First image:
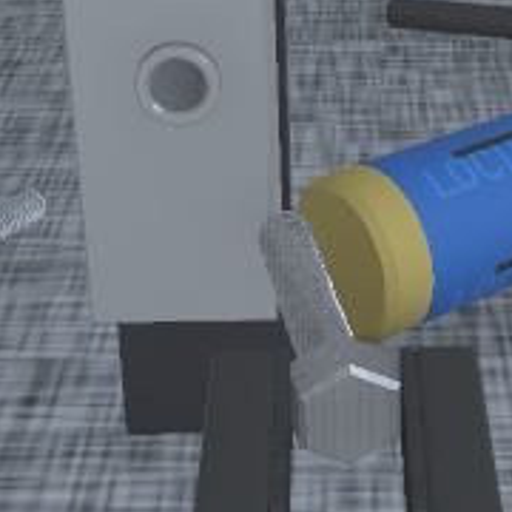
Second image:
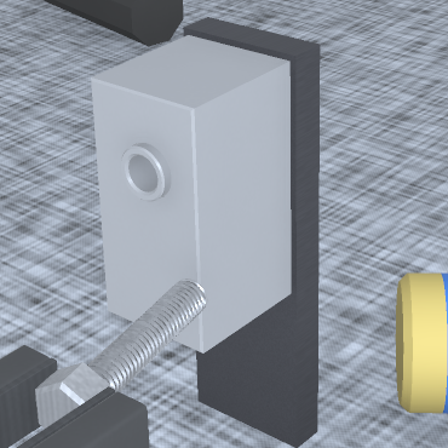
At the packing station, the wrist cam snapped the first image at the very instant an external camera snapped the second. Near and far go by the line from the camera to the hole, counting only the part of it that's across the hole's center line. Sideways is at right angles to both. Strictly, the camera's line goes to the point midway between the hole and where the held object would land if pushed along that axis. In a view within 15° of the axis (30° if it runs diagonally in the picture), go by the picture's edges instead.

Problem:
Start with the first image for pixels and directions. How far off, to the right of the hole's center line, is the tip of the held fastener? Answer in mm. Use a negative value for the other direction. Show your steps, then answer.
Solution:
Tip at (283, 233), hole at (177, 87)
Gap along the axis ≈ 2.1 mm
Pushed straight in, it lands at (284, 226)
Its miss has a component of 124.7 px to the right
Scale that way ≈ 6.92 px/mm
Offset = 124.7 / 6.92 = 18.0 mm
Final answer: 18.0

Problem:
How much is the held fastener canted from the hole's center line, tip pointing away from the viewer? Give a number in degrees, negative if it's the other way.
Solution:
2

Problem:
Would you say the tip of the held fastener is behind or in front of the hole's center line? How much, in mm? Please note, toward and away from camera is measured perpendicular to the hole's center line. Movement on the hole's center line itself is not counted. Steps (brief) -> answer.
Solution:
The first image: tip at (283, 233), hole at (177, 87)
The second image: tip at (191, 294), hole at (141, 174)
Let g be the gap along the axis, d the offset away from the first image's camera, and s the offset to the right in the first image
s ≈ 18.0 mm
In the first image it looks 17.2 mm out along the axis: 0.4 g + 0.91 d - 0.09 s = 17.2
In the second image it looks 2.3 mm out along the axis: 0.76 g + 0.45 d - 0.46 s = 2.3
Solving: g = 2.3 mm, d = 19.7 mm
Final answer: 19.7 mm behind

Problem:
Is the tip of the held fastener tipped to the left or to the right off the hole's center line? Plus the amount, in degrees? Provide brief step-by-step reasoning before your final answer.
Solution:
Tip at (283, 233)
30 mm back along its center line: (323, 341)
If it were straight, that would be at (277, 345)
The difference has a component of 45.0 px to the right
At about 7.77 px/mm, that's 45.0 / 7.77 = 5.8 mm
Its tail end leans asin(5.8 / 30) = 11° that way, so its tip points to the left
Final answer: 11° left

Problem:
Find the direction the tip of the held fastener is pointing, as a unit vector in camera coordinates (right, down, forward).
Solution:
[-0.19, -0.38, 0.90]

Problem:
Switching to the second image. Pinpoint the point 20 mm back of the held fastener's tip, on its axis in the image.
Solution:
(141, 342)

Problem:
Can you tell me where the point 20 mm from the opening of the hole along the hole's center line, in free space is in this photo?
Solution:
(72, 210)

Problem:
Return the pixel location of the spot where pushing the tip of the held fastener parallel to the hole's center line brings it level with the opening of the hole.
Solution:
(198, 290)

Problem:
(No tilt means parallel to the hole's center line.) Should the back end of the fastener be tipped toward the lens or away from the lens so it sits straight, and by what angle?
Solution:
Away from the lens, 9°
